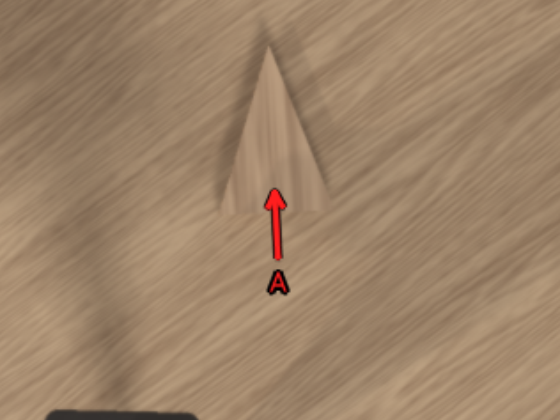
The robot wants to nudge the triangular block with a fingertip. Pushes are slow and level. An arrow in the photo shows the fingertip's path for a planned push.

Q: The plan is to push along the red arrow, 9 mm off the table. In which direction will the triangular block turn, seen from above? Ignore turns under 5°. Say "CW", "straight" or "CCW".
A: straight
